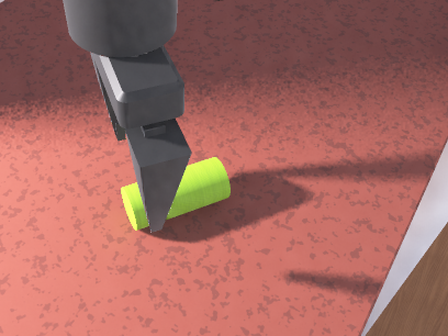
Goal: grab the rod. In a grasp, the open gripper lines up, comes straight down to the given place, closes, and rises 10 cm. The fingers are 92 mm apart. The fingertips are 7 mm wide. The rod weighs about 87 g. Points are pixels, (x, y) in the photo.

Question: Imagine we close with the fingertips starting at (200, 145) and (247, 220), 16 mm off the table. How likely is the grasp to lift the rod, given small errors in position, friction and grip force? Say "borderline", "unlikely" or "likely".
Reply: borderline
